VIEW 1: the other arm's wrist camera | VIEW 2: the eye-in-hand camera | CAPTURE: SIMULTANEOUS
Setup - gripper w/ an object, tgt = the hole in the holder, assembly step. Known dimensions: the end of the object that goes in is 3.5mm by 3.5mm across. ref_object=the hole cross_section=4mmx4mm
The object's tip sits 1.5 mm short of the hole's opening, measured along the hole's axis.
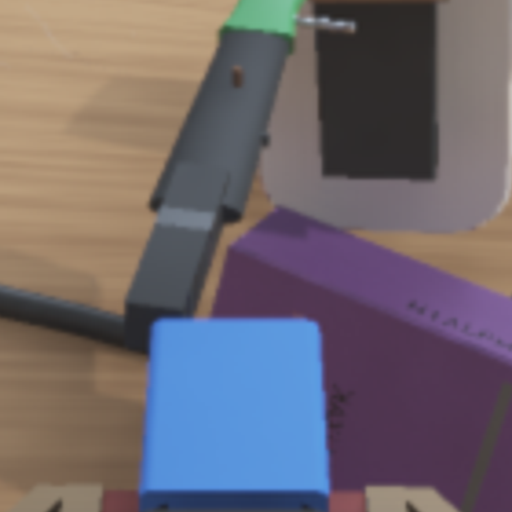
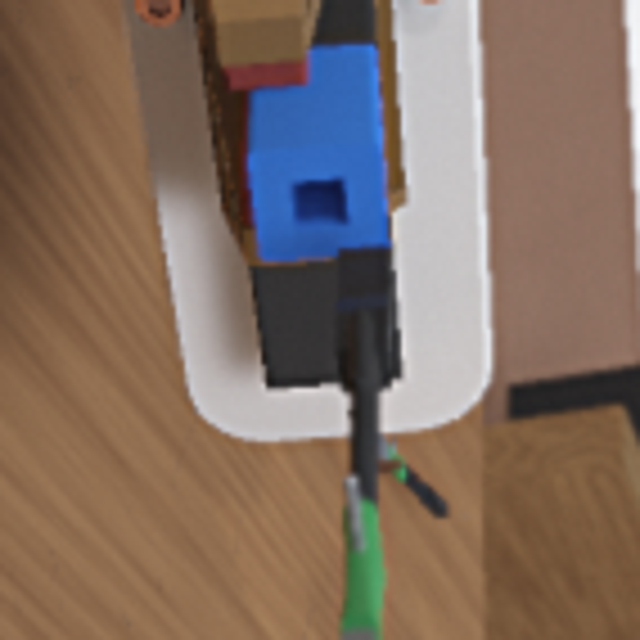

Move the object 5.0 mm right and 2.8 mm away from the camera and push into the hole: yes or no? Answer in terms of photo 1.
No. Swing the object's back end 10° left, pivoting on its tip. Turn it 2° clockwise, as seen from its back end. Then make that move, and slide it straight in.
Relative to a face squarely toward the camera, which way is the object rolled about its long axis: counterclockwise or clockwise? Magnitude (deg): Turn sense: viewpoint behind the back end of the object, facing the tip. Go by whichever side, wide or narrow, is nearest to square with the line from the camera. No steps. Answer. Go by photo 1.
clockwise, 15°
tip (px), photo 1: (152, 329)
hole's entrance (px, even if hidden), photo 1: (234, 385)
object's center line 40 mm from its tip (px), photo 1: (260, 27)
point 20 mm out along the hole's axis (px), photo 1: (235, 198)
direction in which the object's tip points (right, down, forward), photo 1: [-0.17, 0.50, -0.85]
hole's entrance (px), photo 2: (319, 203)
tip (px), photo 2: (365, 267)
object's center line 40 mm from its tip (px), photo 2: (363, 568)
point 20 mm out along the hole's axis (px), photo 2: (321, 373)
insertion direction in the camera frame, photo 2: [-0.01, -0.68, 0.73]
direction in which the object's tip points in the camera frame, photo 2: [0.02, -0.55, 0.83]
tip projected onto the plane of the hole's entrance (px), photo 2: (364, 255)
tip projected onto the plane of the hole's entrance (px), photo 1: (151, 345)
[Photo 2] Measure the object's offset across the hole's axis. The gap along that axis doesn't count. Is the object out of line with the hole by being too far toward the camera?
No
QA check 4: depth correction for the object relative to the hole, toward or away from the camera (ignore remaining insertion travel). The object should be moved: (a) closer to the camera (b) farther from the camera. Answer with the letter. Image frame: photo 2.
a
